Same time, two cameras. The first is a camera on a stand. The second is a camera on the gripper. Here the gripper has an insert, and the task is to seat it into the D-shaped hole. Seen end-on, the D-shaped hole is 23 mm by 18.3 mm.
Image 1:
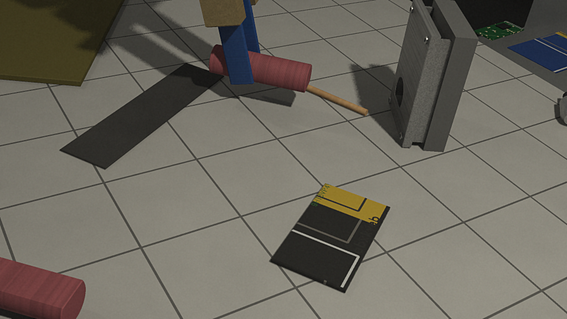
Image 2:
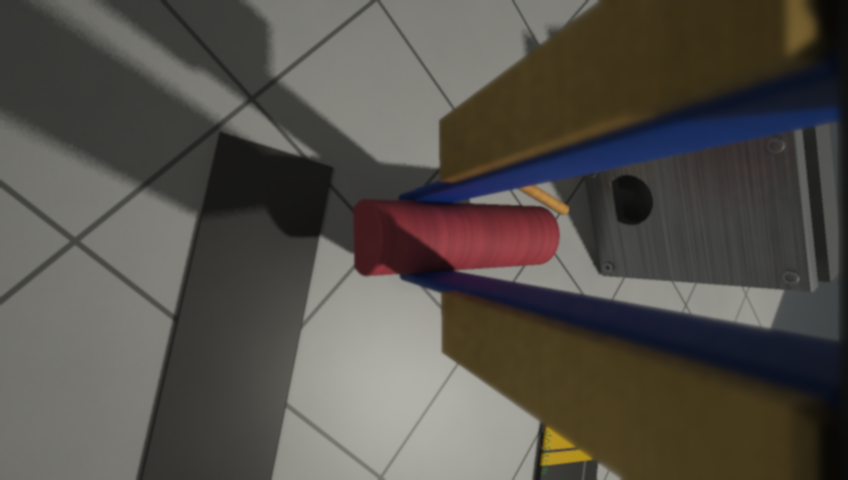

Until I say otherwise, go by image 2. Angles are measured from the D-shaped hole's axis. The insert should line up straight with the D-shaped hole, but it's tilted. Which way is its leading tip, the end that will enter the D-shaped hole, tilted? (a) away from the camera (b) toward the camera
a
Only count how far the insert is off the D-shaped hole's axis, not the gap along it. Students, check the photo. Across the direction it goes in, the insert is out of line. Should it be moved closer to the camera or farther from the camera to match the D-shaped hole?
Farther
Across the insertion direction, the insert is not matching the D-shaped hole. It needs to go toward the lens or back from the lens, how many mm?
Back from the lens, 4.7 mm.
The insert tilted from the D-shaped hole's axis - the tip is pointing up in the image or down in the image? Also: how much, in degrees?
Down, 14.4°
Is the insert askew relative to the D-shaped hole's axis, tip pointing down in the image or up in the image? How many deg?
Down, 14.4°
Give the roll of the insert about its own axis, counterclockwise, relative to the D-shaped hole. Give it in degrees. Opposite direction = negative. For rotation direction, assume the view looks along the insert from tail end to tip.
0.0
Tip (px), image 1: [308, 79]
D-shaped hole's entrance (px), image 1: [398, 93]
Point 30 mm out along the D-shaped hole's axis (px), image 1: [357, 90]
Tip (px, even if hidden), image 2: [536, 235]
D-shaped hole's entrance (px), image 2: [627, 200]
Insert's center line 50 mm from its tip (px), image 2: [424, 236]
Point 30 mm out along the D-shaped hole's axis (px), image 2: [587, 216]
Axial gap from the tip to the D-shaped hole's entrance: 66.1 mm
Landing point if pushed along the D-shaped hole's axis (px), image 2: [635, 195]
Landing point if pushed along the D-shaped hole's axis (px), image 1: [399, 86]
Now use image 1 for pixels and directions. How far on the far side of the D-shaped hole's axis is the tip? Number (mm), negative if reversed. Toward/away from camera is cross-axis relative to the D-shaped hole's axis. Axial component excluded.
-0.4
